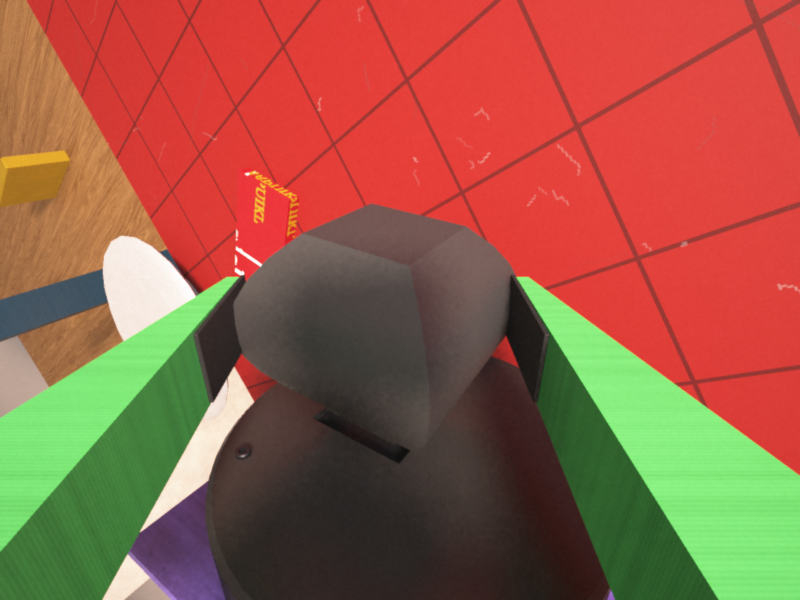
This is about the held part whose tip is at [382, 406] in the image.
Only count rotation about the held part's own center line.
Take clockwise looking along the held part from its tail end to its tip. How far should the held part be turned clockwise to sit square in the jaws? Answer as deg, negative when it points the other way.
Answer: -32
